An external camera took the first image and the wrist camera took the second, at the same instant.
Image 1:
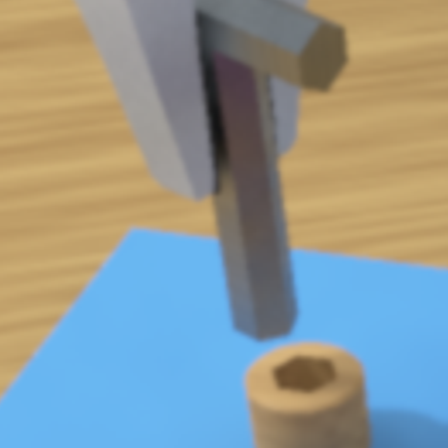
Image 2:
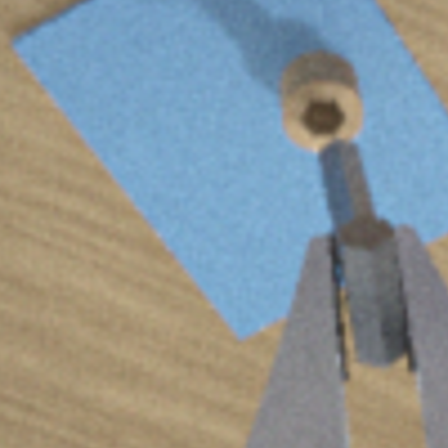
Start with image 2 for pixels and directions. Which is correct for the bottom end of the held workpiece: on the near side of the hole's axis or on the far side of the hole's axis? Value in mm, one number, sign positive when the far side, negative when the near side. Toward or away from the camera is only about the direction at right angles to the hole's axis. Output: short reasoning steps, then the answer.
Image 2: leading end at x=338, y=156, hole at x=323, y=118
Image 1: leading end at x=266, y=324, hole at x=304, y=373
Let g be the gap along the axis, d the offset away from image 2's camera, and s the offset to the right in image 2
s ≈ 1.6 mm
In image 2 it looks 5.5 mm out along the axis: 0.55 g + 0.83 d - 0.01 s = 5.5
In image 1 it looks 5.3 mm out along the axis: 0.82 g + 0.42 d - 0.39 s = 5.3
Solving: g = 5.8 mm, d = 2.8 mm
Answer: 2.8
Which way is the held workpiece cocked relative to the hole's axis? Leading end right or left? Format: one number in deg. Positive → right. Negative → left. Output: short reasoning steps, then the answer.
Leading end at x=338, y=156
30 mm back along its center line: x=370, y=295
If it were straight, that would be at x=358, y=307
The difference has a component of 13.4 px right
At about 8.44 px/mm, that's 13.4 / 8.44 = 1.6 mm
Its rear end leans asin(1.6 / 30) = 3° that way, so its leading end points left
Answer: -3
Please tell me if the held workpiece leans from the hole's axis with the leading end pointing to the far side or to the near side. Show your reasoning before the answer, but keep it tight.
Leading end at x=338, y=156
30 mm back along its center line: x=370, y=295
If it were straight, that would be at x=358, y=307
The difference has a component of 10.2 px to the near side
At about 6.84 px/mm, that's 10.2 / 6.84 = 1.5 mm
Its rear end leans asin(1.5 / 30) = 3° that way, so its leading end points to the far side
Answer: Far side
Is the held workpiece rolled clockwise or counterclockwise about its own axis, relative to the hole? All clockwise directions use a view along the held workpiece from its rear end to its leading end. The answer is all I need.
Clockwise
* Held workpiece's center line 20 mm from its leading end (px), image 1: x=241, y=155
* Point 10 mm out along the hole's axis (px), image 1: x=293, y=291
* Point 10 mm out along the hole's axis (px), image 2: x=327, y=159
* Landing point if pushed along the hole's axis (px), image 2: x=335, y=133
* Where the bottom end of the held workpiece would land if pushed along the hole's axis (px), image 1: x=273, y=371
